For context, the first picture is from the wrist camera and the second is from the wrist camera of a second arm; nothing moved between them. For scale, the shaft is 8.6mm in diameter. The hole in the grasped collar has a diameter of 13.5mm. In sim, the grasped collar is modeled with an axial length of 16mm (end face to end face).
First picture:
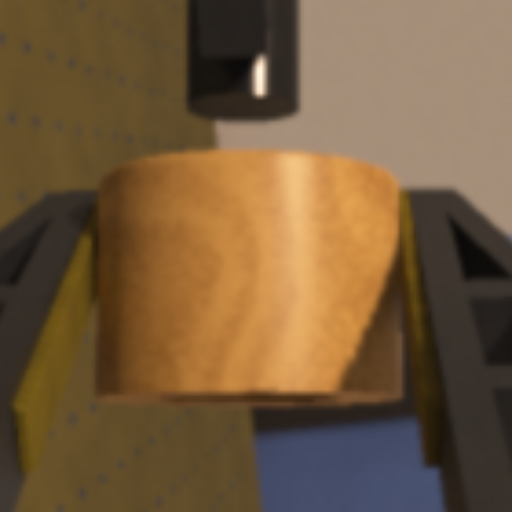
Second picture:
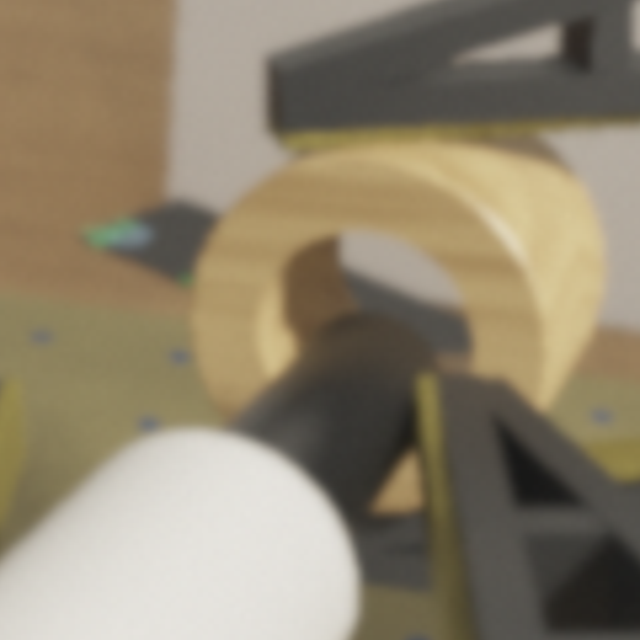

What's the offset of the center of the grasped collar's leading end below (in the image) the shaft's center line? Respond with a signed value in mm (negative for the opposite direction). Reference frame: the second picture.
-0.5
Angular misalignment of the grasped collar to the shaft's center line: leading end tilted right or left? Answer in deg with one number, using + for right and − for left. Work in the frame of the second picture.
0
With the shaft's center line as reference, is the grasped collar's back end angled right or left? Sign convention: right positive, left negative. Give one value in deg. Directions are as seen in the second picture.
0
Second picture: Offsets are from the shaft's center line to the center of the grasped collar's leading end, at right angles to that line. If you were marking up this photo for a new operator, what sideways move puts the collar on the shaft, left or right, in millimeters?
Right, 2.0 mm
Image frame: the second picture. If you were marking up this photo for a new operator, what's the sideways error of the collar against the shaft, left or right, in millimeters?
Left, 2.0 mm
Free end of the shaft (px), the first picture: (243, 108)
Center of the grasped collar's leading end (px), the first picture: (250, 182)
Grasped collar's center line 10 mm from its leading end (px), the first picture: (250, 313)
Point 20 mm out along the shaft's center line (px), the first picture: (242, 375)
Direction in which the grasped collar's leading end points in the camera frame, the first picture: [-0.01, -0.98, 0.18]
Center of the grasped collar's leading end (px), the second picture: (364, 340)
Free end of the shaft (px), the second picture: (371, 382)
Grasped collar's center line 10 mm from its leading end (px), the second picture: (410, 289)
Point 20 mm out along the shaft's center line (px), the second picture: (460, 276)
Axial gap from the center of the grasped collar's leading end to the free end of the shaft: 5.3 mm
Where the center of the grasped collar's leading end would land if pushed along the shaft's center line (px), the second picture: (337, 370)
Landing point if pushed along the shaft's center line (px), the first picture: (250, 115)
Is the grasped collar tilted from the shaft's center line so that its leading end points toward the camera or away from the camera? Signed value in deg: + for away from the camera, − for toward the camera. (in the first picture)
0
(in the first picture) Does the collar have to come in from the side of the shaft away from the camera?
Yes
